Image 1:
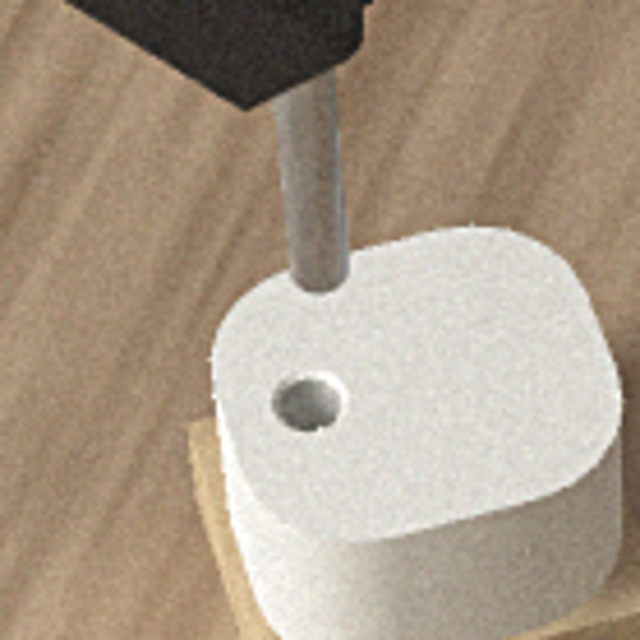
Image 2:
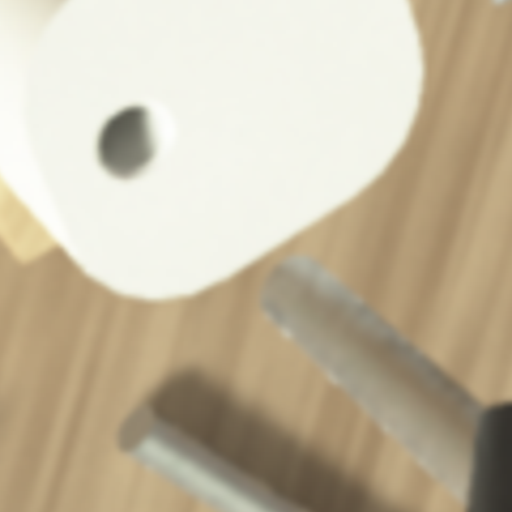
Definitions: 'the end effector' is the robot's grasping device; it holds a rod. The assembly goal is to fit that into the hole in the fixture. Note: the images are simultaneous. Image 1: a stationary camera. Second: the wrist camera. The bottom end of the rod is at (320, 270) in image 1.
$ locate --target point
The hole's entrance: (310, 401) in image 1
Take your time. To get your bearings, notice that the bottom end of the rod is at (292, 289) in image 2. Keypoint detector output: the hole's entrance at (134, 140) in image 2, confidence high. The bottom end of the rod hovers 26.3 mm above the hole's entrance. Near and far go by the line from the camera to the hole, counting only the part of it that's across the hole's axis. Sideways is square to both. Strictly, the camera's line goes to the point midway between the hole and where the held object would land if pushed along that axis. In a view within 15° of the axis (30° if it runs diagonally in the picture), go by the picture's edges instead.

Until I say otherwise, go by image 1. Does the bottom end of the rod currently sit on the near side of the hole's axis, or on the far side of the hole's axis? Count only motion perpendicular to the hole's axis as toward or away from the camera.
Near side

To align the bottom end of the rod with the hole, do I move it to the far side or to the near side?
Far side

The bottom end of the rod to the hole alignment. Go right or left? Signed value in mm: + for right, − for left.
-2.2

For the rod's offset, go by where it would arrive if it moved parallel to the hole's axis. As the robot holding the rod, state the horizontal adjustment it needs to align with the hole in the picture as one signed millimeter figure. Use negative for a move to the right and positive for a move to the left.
+2.2 mm
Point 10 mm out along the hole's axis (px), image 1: (304, 341)
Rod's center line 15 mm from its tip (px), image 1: (311, 169)
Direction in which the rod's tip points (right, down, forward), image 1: [0.07, 0.50, 0.87]
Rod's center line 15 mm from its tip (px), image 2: (386, 373)
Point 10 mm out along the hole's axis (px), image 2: (179, 180)
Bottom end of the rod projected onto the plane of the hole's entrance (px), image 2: (162, 171)
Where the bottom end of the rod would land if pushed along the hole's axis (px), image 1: (334, 431)
